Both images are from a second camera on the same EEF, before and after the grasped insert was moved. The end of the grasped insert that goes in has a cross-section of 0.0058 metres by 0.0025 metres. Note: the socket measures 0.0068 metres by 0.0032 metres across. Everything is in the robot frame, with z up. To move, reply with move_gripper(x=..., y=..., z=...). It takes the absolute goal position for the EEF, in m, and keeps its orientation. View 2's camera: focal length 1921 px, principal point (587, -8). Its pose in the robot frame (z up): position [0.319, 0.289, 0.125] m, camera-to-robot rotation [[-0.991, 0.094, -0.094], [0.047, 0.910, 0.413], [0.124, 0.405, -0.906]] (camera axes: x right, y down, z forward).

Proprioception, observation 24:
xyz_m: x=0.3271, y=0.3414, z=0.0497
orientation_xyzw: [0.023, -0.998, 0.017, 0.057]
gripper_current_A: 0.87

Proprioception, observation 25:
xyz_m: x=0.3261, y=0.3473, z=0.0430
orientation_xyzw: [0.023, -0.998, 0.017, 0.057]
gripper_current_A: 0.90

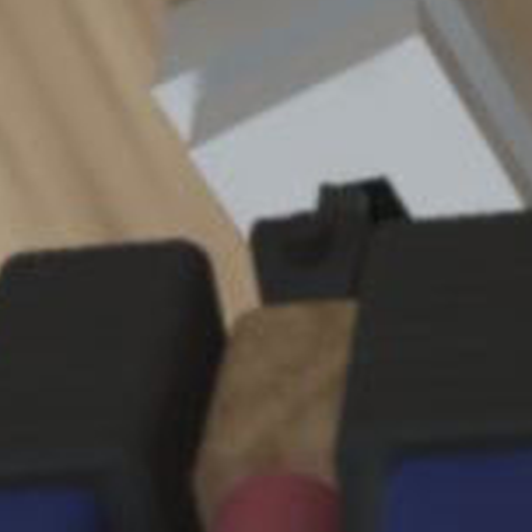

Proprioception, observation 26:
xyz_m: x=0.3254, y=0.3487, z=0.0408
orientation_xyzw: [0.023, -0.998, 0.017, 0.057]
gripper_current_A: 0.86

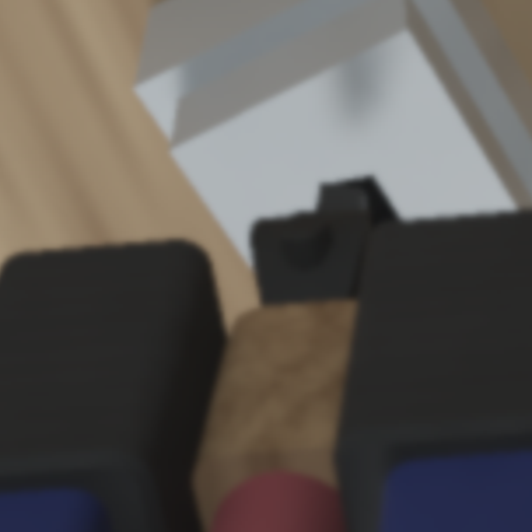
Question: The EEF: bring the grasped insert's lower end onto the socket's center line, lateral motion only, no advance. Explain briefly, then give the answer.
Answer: Now at x=0.3254, y=0.3487, z=0.0408
Move by x=-0.0010, y=0.0027, z=0.0000
x: 0.3254 - 0.0010 = 0.3244
y: 0.3487 + 0.0027 = 0.3514
z: 0.0408 + 0.0000 = 0.0408
Final answer: move_gripper(x=0.3244, y=0.3514, z=0.0408)
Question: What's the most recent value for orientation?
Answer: [0.023, -0.998, 0.017, 0.057]
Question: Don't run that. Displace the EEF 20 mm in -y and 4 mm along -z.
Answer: move_gripper(x=0.3254, y=0.3287, z=0.0368)
